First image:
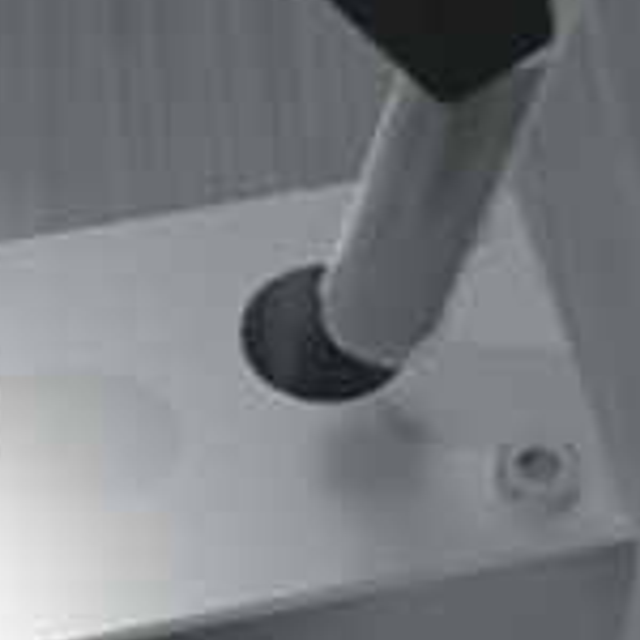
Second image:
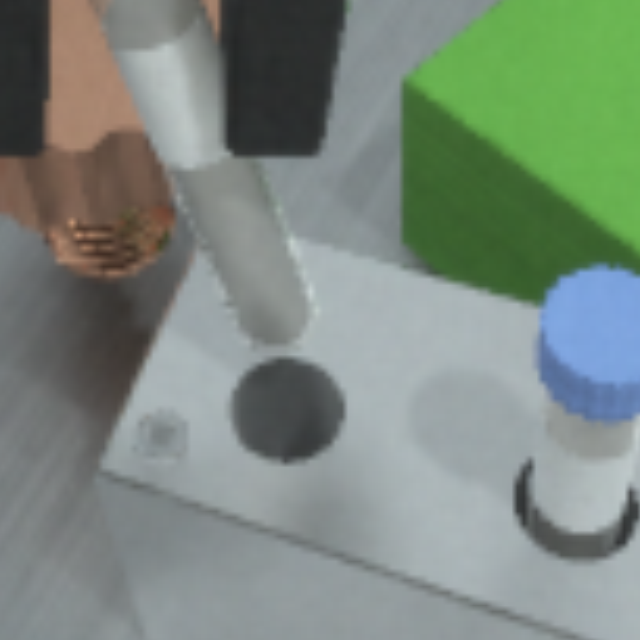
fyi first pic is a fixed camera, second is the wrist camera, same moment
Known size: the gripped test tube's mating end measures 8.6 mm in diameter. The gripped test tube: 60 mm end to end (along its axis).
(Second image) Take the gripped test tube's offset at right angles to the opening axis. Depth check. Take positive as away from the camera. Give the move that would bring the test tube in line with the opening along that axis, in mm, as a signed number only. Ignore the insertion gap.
-5.5
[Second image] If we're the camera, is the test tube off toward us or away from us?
away from us
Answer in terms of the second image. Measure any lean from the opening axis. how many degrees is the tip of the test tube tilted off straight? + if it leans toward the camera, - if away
+6.4°
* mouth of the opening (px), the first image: (326, 332)
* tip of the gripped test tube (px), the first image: (380, 317)
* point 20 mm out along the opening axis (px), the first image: (333, 142)
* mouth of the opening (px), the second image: (286, 409)
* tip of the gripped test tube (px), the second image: (278, 323)
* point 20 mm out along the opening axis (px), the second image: (274, 307)
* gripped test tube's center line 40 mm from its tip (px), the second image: (166, 48)
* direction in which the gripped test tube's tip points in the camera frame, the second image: [0.30, 0.69, 0.66]
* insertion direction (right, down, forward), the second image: [0.12, 0.64, 0.76]
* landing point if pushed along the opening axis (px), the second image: (283, 360)
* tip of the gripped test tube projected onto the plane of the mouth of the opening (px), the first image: (376, 386)
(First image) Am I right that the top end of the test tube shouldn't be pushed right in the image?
Yes
